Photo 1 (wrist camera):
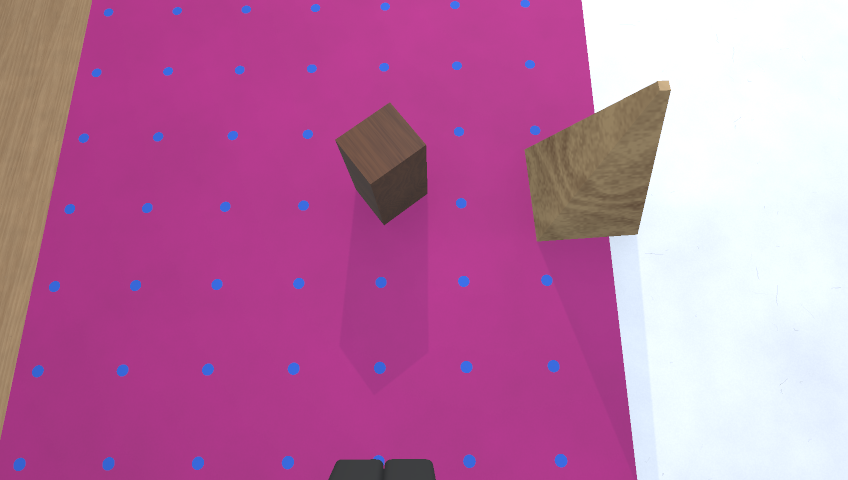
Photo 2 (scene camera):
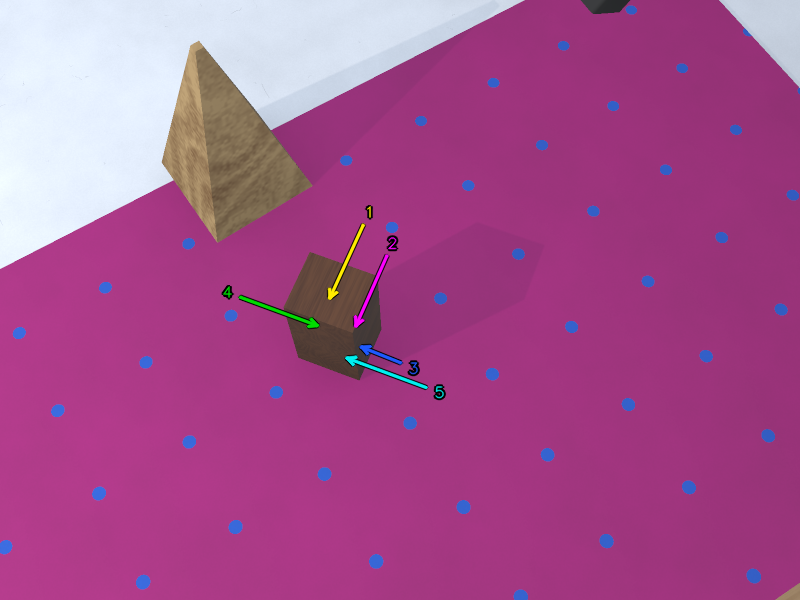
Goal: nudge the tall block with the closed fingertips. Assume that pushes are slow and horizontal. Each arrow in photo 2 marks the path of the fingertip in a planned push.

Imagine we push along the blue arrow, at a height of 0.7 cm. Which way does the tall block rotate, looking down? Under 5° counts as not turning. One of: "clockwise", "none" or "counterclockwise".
none

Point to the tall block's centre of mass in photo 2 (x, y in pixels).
[335, 319]
